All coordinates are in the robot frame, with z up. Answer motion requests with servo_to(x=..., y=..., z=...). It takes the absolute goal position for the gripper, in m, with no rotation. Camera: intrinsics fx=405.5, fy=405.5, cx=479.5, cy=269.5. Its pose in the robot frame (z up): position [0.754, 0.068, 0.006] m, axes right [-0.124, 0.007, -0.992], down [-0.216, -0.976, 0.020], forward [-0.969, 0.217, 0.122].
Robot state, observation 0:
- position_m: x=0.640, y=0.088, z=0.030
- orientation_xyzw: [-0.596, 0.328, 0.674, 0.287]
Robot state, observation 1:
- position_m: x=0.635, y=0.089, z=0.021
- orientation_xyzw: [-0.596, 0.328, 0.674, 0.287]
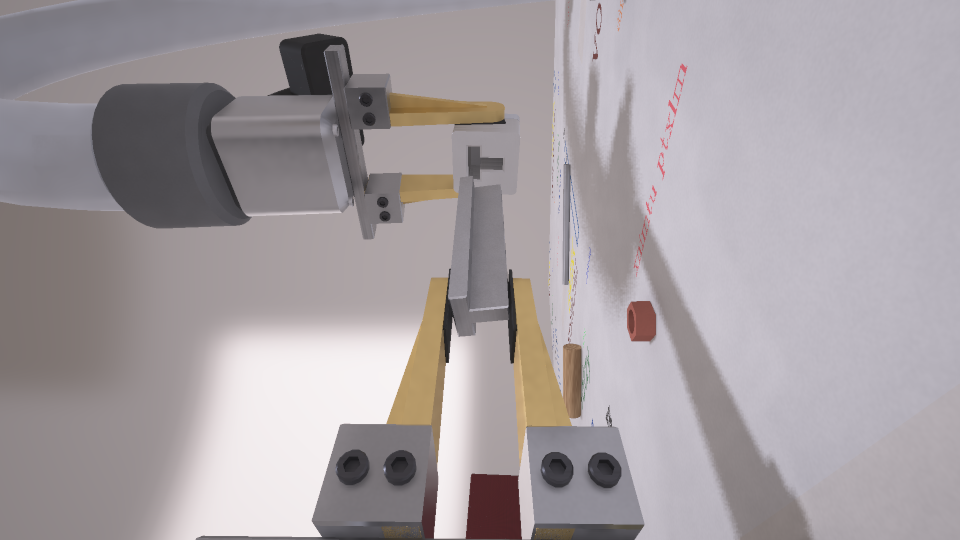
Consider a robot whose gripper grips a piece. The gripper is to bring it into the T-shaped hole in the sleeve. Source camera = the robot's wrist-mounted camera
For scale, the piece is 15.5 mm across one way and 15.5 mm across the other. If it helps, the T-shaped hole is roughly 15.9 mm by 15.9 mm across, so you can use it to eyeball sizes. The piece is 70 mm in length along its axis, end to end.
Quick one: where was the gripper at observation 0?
x=0.640, y=0.088, z=0.030
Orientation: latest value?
[-0.596, 0.328, 0.674, 0.287]
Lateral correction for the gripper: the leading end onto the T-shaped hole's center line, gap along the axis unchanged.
servo_to(x=0.635, y=0.089, z=0.021)
